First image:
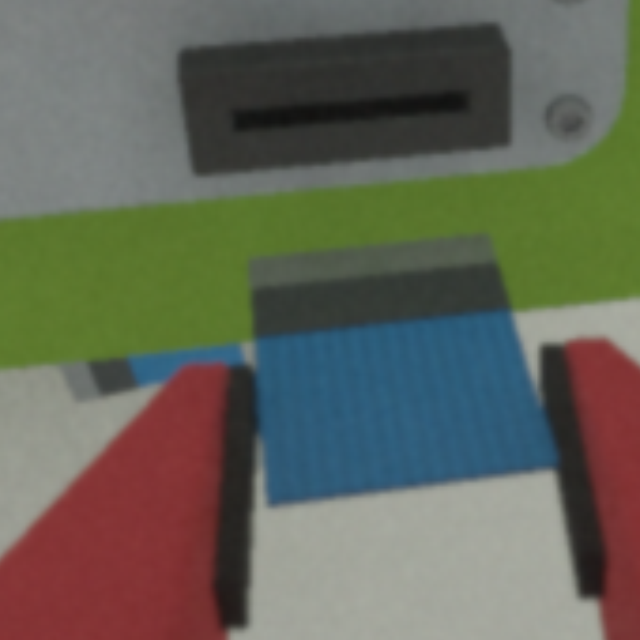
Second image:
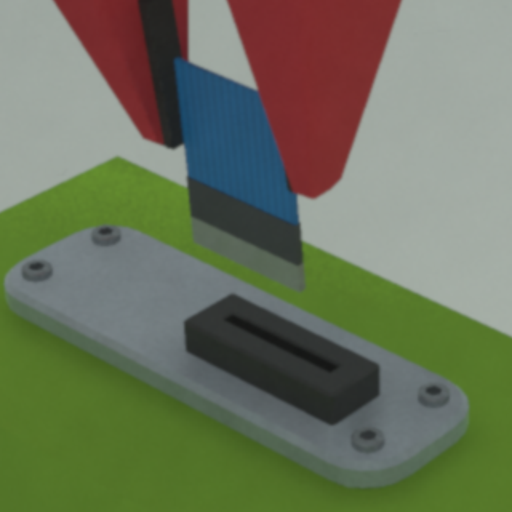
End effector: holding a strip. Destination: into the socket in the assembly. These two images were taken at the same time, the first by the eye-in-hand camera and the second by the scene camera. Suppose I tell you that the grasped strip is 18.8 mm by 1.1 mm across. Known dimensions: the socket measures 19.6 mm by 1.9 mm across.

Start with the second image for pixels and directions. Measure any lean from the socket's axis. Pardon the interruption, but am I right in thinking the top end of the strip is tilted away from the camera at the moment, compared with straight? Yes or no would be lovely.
No

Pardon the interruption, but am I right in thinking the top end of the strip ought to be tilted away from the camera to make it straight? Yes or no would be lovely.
Yes

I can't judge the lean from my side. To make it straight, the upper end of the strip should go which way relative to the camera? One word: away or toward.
away

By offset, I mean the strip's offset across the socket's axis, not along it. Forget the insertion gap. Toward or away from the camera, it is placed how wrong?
Too much toward the camera

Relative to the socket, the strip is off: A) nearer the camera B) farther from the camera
A

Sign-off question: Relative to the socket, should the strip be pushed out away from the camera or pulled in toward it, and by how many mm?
Out away from the camera, 3.3 mm

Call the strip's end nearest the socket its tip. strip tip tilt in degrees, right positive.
2

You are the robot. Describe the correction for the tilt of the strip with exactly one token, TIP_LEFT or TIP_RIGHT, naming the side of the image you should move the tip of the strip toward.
TIP_LEFT

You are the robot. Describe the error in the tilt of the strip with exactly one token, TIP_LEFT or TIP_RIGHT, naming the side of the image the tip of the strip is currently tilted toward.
TIP_RIGHT

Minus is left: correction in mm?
3.6 mm
